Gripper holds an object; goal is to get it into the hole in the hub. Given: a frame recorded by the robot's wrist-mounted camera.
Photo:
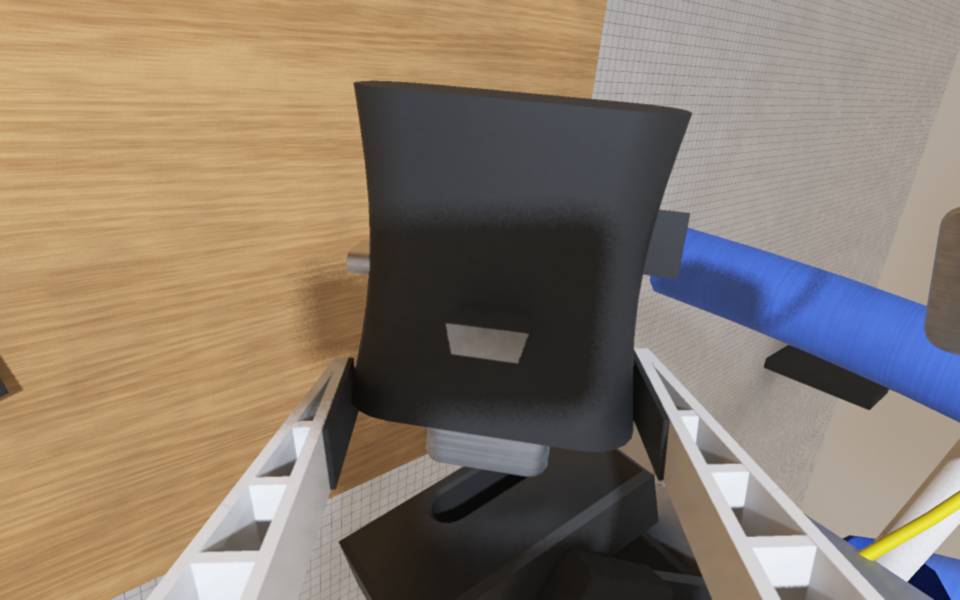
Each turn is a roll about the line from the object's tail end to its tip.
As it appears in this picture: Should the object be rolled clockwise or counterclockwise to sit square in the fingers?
Counterclockwise

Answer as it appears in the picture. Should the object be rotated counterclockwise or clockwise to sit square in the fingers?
Counterclockwise

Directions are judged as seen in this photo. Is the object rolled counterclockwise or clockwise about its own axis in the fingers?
Clockwise
